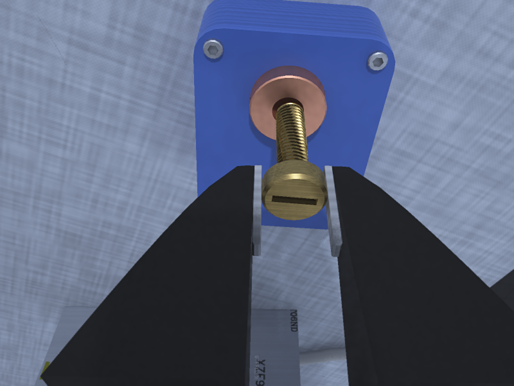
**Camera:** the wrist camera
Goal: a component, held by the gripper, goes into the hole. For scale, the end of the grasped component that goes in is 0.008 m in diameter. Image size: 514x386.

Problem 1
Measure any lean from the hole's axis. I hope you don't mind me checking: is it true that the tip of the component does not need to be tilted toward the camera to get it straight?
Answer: Yes
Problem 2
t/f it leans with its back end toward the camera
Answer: false
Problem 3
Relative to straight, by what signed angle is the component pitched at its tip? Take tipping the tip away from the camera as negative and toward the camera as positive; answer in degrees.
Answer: +3°
